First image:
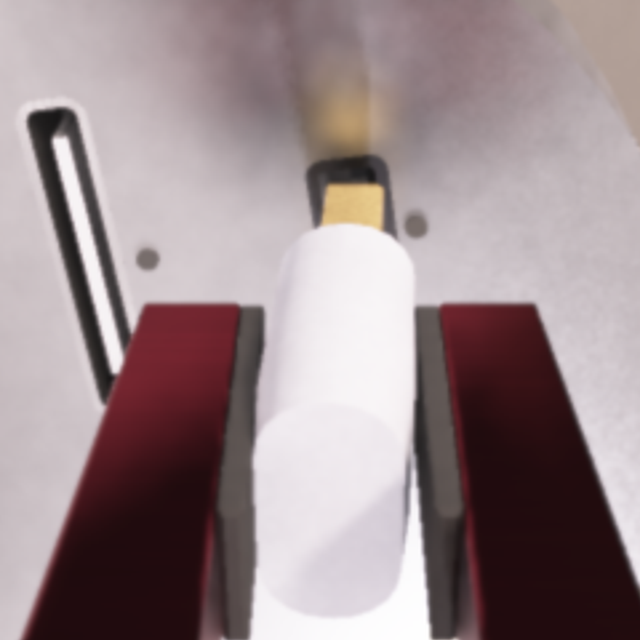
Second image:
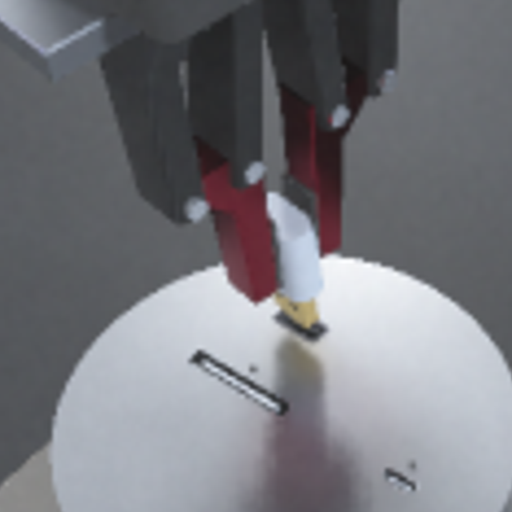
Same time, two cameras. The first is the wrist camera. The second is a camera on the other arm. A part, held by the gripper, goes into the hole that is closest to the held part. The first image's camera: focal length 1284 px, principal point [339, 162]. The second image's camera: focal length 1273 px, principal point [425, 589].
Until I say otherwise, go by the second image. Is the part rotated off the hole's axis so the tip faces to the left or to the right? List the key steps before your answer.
Tip at [296, 310]
30 mm back along its center line: [279, 223]
If it were straight, that would be at [284, 218]
The difference has a component of 5.0 px to the left
At about 4.44 px/mm, that's 5.0 / 4.44 = 1.1 mm
Its back end leans asin(1.1 / 30) = 2° that way, so its tip points to the right
=> Right
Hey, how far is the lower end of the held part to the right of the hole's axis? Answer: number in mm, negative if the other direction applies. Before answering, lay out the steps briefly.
Tip at [296, 310], hole at [300, 323]
Gap along the axis ≈ 4.2 mm
Pushed straight in, it lands at [298, 322]
Its miss has a component of 2.4 px to the left
Scale that way ≈ 4.02 px/mm
Offset = 2.4 / 4.02 = 0.6 mm
=> -0.6
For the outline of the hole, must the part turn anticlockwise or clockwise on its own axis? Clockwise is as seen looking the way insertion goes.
Anticlockwise
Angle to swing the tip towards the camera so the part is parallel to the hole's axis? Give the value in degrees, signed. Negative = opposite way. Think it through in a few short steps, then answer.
Tip at [296, 310]
30 mm back along its center line: [279, 223]
If it were straight, that would be at [284, 218]
The difference has a component of 3.8 px nearer to the camera
At about 3.16 px/mm, that's 3.8 / 3.16 = 1.2 mm
Its back end leans asin(1.2 / 30) = 2° that way, so its tip points further from the camera
=> 2
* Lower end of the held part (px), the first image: [354, 248]
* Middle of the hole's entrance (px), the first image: [355, 233]
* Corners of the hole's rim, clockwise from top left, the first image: [317, 173], [374, 166], [392, 291], [338, 297]
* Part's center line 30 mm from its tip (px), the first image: [331, 491]
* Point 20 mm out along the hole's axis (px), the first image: [358, 367]
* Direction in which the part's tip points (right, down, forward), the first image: [0.06, -0.44, 0.90]
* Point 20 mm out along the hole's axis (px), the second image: [293, 265]
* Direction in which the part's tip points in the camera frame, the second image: [0.04, 0.46, 0.89]
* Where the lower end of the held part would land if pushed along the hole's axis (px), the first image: [354, 224]
